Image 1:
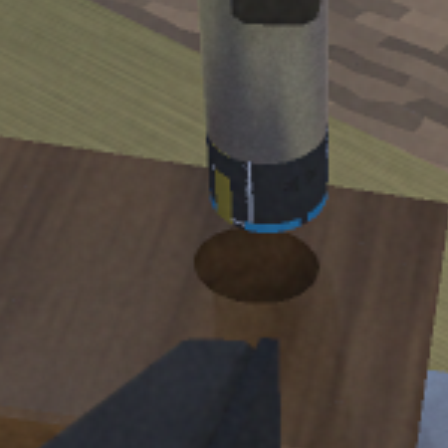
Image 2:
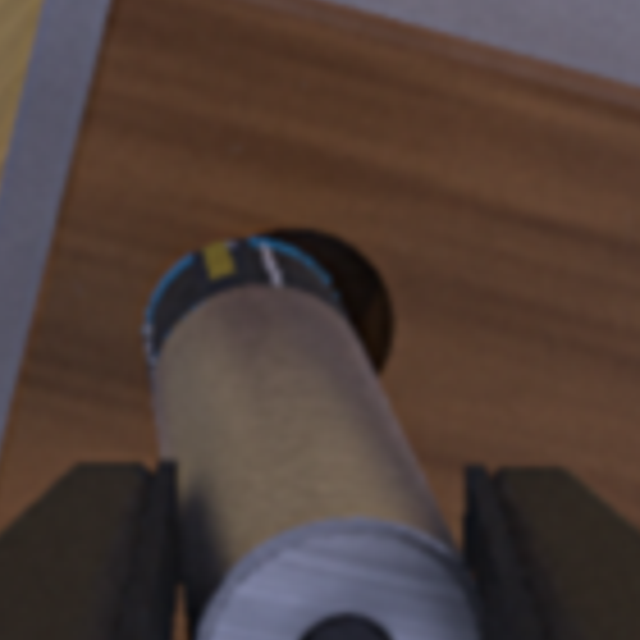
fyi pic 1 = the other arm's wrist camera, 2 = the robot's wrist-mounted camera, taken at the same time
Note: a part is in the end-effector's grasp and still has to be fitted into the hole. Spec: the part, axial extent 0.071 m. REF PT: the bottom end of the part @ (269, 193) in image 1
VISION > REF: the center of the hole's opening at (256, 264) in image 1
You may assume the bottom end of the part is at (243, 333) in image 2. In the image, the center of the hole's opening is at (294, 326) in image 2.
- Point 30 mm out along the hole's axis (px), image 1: (266, 126)
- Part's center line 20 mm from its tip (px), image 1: (266, 108)
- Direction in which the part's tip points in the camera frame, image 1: [-0.06, 0.72, 0.69]
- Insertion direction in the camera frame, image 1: [-0.13, 0.80, 0.58]
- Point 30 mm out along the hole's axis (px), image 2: (295, 397)
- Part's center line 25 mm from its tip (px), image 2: (270, 419)
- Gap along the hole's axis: 11.9 mm
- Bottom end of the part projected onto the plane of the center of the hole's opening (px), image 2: (246, 308)
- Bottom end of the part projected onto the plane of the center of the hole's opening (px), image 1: (265, 245)
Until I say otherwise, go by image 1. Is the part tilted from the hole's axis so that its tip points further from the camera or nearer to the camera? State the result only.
Further
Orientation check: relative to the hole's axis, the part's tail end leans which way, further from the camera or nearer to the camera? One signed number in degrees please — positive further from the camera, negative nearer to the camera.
-8
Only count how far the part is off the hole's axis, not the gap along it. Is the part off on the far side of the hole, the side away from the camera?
Yes
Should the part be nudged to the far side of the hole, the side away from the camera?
No
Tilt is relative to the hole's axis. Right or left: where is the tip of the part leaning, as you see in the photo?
right
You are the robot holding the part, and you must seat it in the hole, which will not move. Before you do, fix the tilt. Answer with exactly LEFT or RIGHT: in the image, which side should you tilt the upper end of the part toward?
RIGHT
